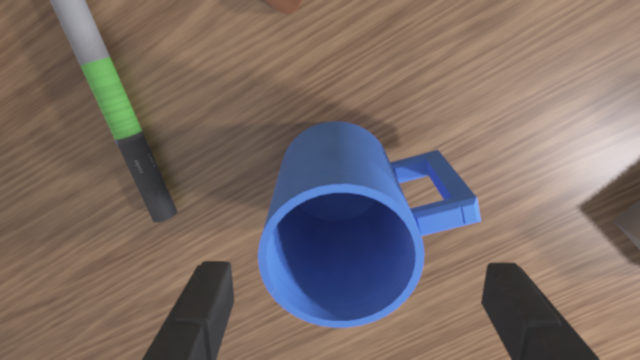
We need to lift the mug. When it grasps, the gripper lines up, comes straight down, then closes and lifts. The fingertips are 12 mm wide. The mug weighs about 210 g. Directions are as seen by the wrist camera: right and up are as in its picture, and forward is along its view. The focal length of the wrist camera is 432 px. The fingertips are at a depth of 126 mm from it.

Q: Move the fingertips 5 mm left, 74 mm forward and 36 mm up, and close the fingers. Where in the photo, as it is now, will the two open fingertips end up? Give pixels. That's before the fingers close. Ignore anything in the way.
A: (254, 166) and (412, 166)

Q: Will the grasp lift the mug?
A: No

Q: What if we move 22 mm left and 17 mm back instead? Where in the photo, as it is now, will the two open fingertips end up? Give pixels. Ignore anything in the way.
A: (132, 298) and (422, 300)

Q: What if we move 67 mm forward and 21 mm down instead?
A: (263, 293) and (426, 294)

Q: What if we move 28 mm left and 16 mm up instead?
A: (137, 228) and (386, 229)

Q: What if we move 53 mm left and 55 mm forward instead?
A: (134, 251) and (307, 251)
